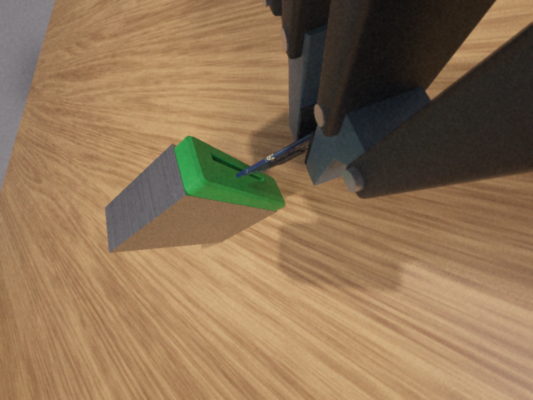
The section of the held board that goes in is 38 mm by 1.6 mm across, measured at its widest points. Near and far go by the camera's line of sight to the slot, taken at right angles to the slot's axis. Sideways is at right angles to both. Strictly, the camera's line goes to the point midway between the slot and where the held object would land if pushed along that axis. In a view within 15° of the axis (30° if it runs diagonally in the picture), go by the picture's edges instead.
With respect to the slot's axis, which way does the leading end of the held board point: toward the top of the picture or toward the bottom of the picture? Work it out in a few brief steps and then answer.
Leading end at [254, 172]
20 mm back along its center line: [292, 152]
If it were straight, that would be at [290, 147]
The difference has a component of 4.6 px toward the bottom of the picture
At about 2.32 px/mm, that's 4.6 / 2.32 = 2.0 mm
Its rear end leans asin(2.0 / 20) = 6° that way, so its leading end points toward the top of the picture
So: Up

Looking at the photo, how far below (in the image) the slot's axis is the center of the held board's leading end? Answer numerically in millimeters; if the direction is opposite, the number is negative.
+3.6

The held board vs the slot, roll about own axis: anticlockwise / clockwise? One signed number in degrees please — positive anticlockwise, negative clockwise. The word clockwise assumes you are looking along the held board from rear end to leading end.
+23

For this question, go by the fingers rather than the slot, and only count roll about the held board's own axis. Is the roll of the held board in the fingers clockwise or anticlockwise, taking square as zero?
Anticlockwise

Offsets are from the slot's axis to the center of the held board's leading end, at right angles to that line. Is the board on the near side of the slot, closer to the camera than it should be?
No

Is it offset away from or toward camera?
Away

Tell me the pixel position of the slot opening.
[243, 170]

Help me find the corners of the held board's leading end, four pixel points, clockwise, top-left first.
[235, 174], [266, 168], [267, 170], [237, 178]

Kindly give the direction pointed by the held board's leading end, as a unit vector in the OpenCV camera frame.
[-0.85, 0.38, 0.37]

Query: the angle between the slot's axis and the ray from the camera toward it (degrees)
67 degrees

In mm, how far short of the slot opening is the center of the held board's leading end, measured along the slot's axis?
3.2 mm

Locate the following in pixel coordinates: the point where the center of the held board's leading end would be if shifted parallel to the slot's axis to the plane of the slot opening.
[249, 175]
